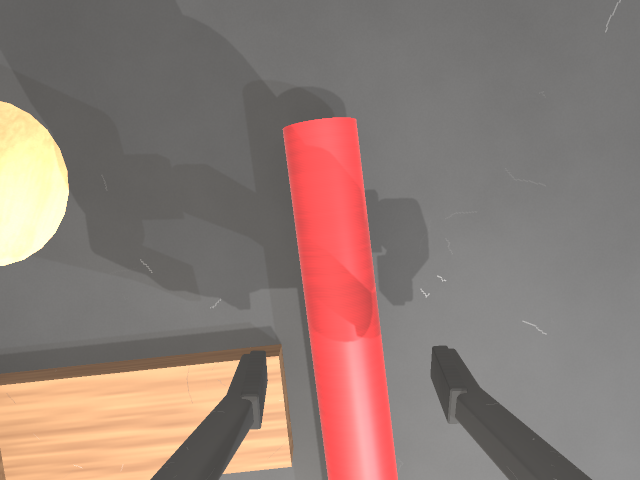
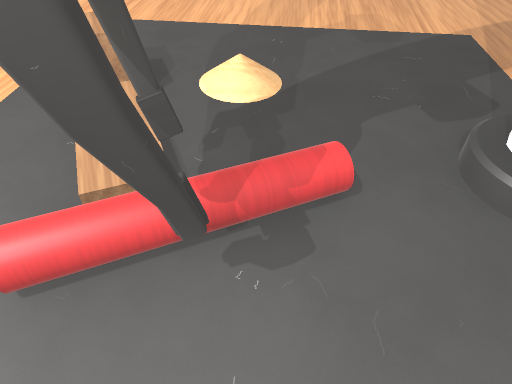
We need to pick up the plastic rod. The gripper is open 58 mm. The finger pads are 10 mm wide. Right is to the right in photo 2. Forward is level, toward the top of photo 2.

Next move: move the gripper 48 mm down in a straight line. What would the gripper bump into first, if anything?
The stepped wooden block
